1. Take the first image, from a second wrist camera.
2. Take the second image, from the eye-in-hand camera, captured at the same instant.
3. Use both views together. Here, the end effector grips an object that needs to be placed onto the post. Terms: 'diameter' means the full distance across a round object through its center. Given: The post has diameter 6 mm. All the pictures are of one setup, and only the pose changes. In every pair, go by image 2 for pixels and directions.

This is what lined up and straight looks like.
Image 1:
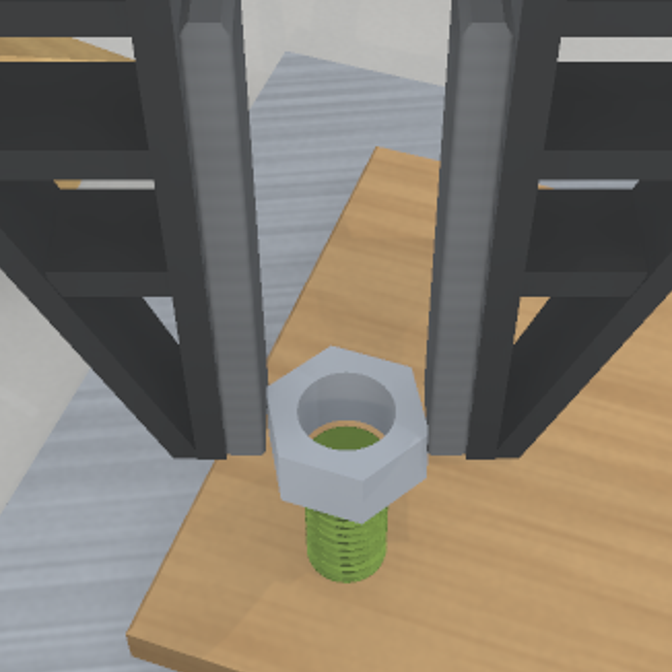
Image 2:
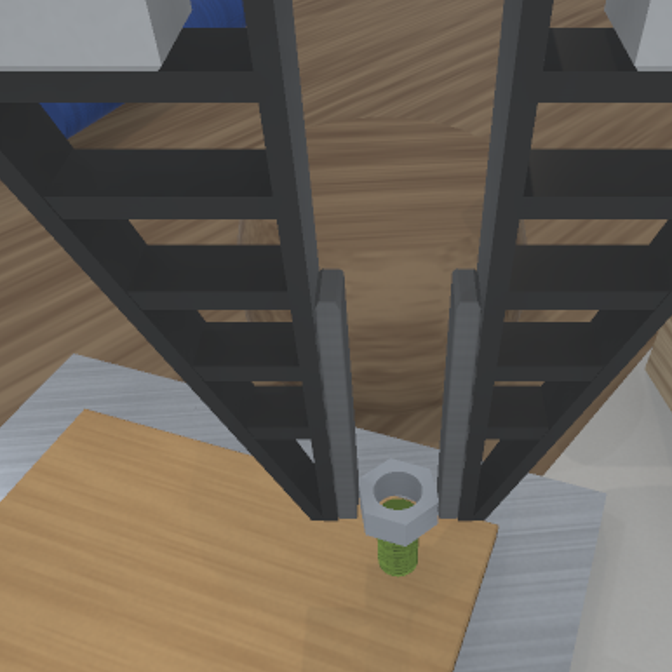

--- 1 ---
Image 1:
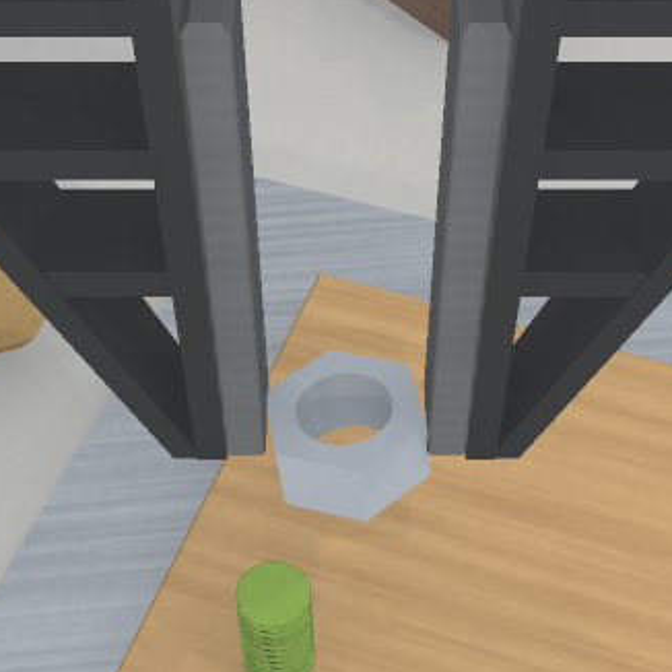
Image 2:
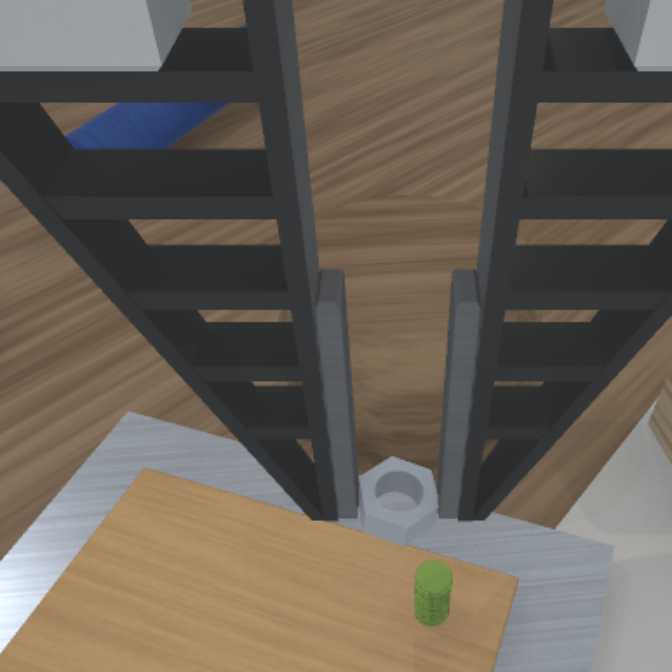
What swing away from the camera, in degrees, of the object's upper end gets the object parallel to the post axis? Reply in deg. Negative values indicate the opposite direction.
5

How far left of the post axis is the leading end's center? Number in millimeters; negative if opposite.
6

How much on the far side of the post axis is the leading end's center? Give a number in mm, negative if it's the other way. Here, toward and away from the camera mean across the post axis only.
0

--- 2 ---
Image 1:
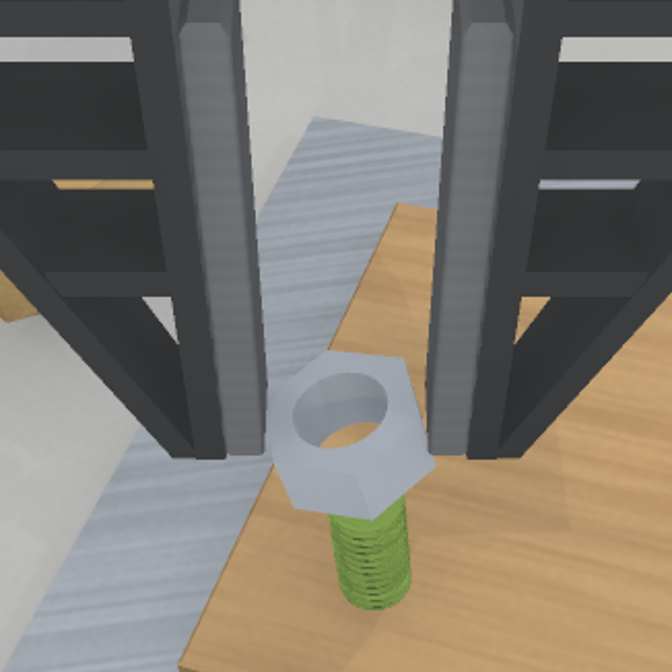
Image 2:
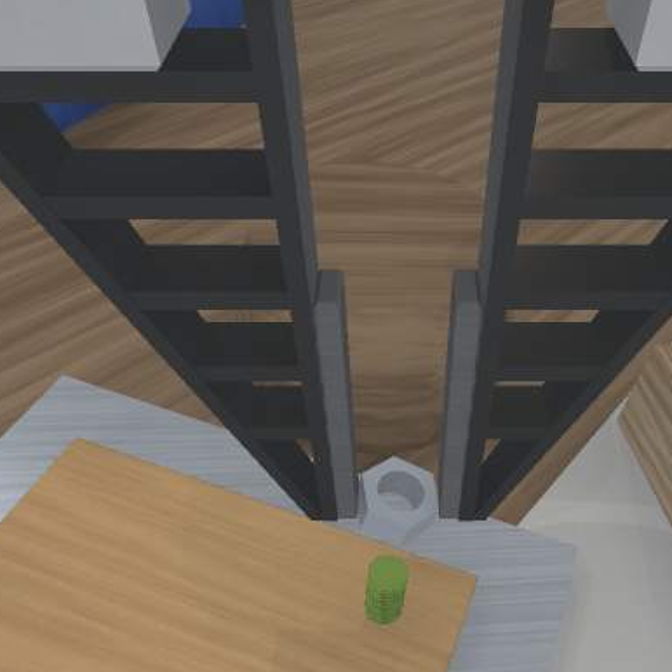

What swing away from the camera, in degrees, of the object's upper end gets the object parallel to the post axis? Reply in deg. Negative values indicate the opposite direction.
1

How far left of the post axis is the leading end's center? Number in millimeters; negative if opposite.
1

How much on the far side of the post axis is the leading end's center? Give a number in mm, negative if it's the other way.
4

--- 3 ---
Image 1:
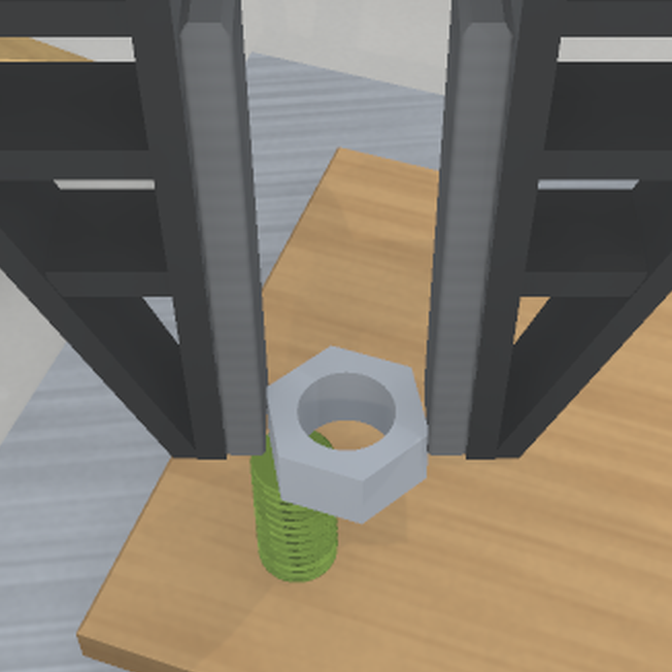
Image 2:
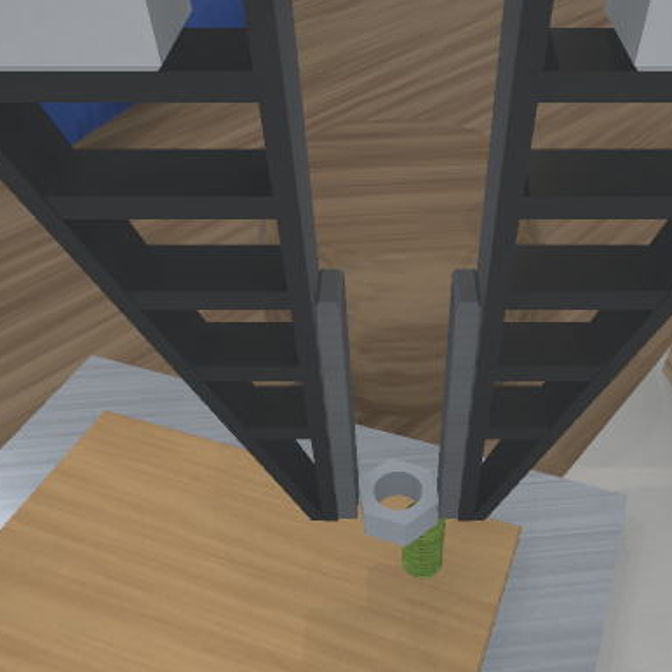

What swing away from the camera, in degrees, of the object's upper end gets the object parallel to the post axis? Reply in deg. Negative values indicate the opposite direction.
0

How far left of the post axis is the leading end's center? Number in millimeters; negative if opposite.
4

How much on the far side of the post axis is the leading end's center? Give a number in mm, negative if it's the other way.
0

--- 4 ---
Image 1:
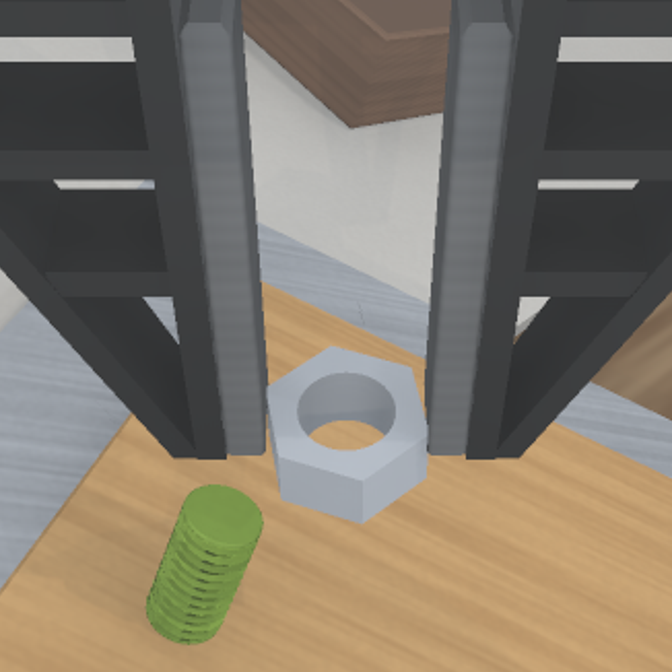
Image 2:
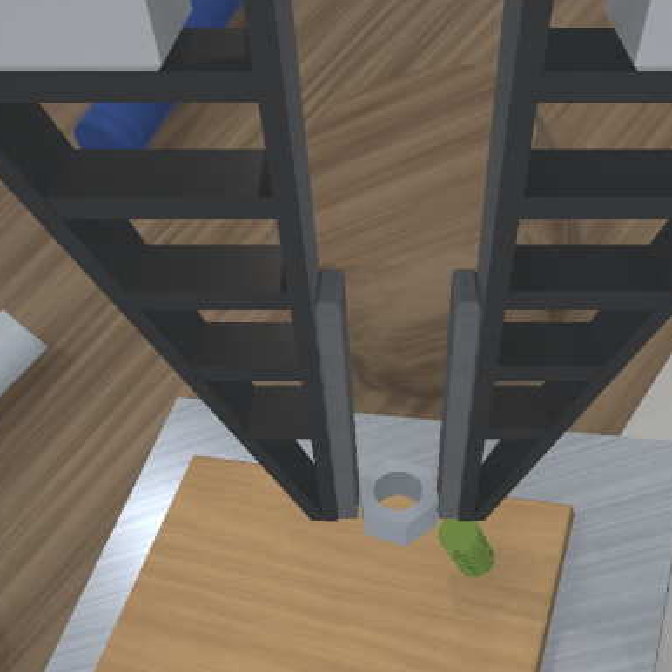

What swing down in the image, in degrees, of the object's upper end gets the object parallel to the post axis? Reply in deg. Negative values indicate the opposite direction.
10

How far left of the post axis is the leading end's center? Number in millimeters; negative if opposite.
6
